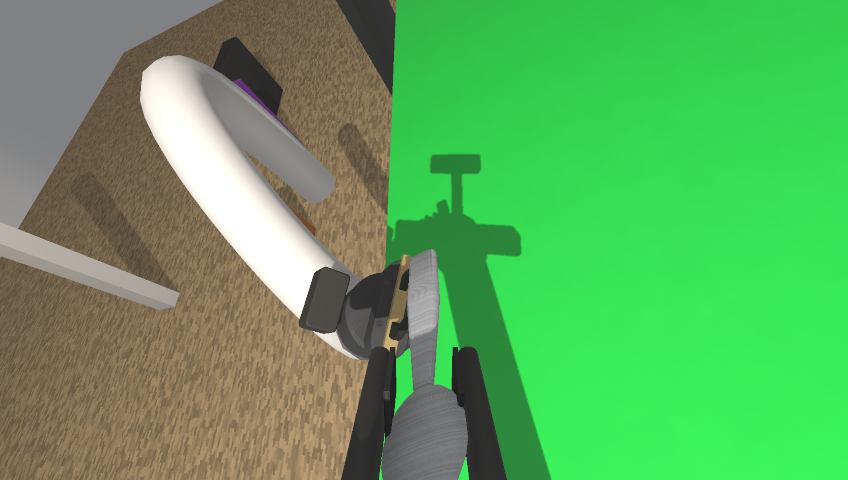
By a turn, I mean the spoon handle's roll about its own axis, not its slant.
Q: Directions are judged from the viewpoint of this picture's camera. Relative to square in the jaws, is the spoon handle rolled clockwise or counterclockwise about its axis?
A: counterclockwise
